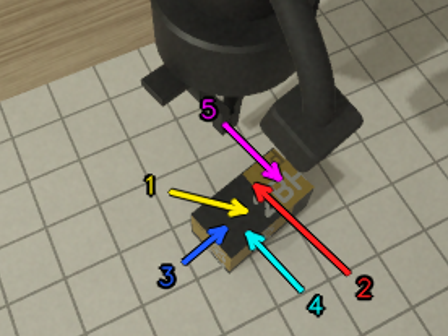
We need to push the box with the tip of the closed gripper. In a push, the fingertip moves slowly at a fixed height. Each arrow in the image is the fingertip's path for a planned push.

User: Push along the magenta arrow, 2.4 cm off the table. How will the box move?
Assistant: It slides, and turns clockwise by about 25° (seen from above).
